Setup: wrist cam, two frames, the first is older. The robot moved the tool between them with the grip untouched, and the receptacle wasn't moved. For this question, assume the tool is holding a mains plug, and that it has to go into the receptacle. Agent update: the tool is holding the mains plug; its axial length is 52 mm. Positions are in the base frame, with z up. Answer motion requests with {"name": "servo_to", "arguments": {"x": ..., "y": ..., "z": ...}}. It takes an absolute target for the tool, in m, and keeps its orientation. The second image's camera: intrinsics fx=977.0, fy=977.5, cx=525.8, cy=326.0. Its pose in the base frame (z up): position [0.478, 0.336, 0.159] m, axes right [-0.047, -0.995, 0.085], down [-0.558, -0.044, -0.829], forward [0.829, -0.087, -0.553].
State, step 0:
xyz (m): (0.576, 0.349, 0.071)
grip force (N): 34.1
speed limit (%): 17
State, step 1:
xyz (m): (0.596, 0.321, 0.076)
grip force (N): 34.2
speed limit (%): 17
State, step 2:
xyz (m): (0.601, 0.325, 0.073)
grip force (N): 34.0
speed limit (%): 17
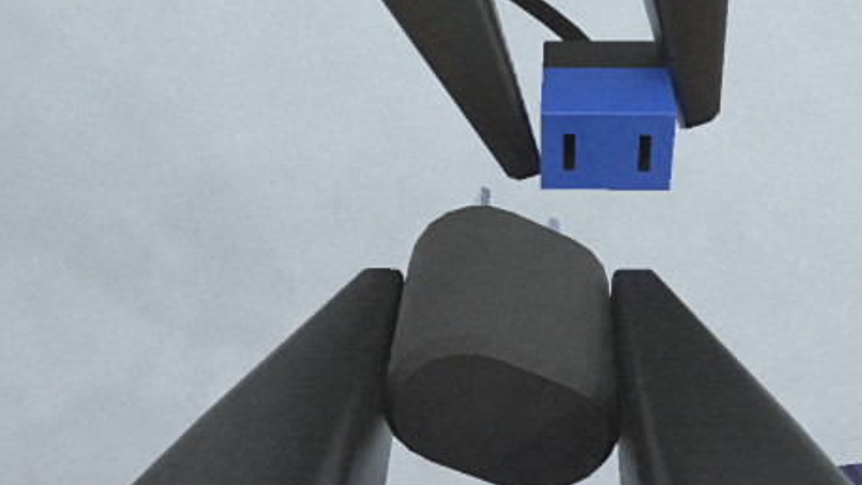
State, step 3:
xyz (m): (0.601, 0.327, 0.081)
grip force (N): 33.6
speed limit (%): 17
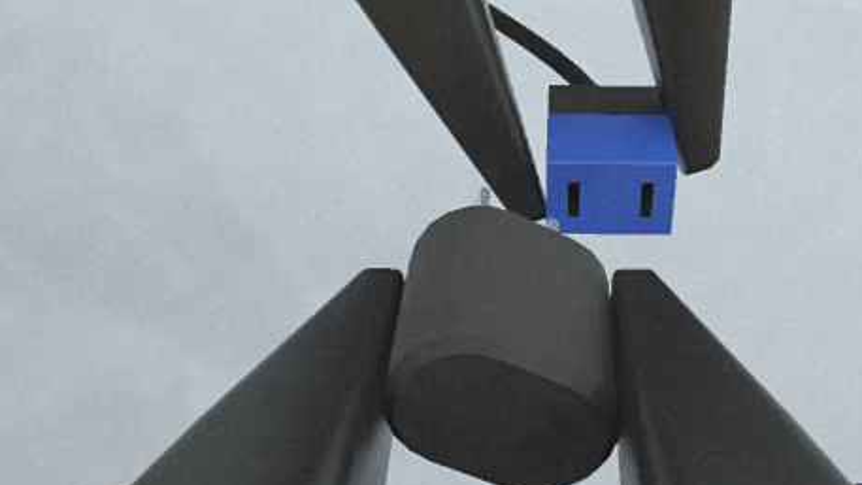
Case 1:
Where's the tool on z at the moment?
0.081

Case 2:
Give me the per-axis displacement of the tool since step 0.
(0.025, -0.022, 0.010)

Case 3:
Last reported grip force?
33.6 N

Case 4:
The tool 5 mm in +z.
{"name": "servo_to", "arguments": {"x": 0.601, "y": 0.327, "z": 0.086}}
